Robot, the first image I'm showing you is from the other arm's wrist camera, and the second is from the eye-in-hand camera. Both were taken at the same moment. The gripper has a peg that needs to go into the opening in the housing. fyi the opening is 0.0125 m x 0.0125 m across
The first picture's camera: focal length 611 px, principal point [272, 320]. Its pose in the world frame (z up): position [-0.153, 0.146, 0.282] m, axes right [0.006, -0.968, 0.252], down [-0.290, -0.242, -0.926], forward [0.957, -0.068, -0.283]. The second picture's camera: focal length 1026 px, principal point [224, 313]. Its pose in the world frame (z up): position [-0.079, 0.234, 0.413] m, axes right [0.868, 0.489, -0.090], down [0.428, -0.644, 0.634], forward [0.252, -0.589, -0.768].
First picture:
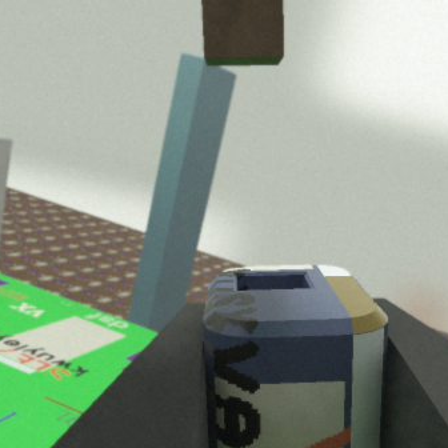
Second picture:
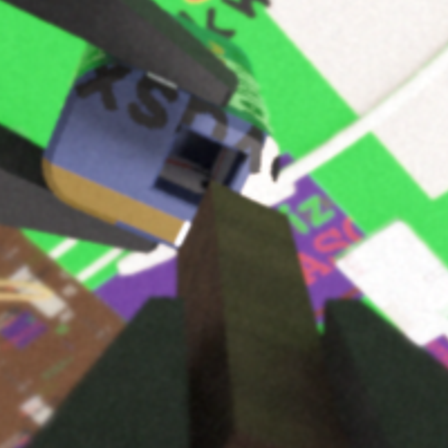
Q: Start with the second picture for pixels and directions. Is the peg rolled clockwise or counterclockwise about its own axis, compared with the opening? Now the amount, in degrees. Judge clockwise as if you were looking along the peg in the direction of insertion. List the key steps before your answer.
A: Across its tip, its midline runs from [193, 216] to [268, 249]
Matched to the opening, that would run from [193, 216] to [268, 249]
So it's rolled about 0°
Final answer: 0°
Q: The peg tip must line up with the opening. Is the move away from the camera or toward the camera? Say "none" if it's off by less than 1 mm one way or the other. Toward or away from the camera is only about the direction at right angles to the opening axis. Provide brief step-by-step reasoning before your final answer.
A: The second picture: tip at [231, 233], opening at [198, 172]
The first picture: tip at [243, 61], opening at [272, 280]
Let g be the gap along the axis, d the offset away from the second picture's camera, and s the offset to the right in the second picture
s ≈ 4.2 mm
In the second picture it looks 9.1 mm out along the axis: 0.32 g + 0.95 d - 0.03 s = 9.1
In the first picture it looks 35.5 mm out along the axis: 0.97 g + 0.13 d + 0.19 s = 35.5
Solving: g = 36.1 mm, d = -2.4 mm
Final answer: away
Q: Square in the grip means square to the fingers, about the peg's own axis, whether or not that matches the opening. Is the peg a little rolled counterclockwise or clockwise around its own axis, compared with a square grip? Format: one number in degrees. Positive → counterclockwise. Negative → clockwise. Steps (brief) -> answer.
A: Across its tip, its midline runs from [193, 216] to [268, 249]
Square in the fingers, that would run from [189, 232] to [273, 233]
So it's rolled about 24° clockwise
Final answer: -24
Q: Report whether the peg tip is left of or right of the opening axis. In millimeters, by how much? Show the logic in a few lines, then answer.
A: Tip at [231, 233], opening at [198, 172]
Gap along the axis ≈ 35.9 mm
Pushed straight in, it lands at [221, 157]
Its miss has a component of 23.8 px right
Scale that way ≈ 5.65 px/mm
Offset = 23.8 / 5.65 = 4.2 mm
Final answer: right, 4.2 mm
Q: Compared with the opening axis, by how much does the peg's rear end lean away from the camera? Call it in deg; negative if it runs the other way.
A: 0
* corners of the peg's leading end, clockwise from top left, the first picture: [203, 57], [283, 56], [278, 65], [206, 65]
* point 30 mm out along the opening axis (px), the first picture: [269, 98]
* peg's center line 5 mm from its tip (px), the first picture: [242, 27]
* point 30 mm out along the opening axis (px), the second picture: [202, 235]
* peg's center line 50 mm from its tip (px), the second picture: [255, 416]
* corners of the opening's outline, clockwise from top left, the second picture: [181, 126], [245, 155], [215, 216], [152, 188]
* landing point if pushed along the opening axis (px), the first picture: [248, 277]
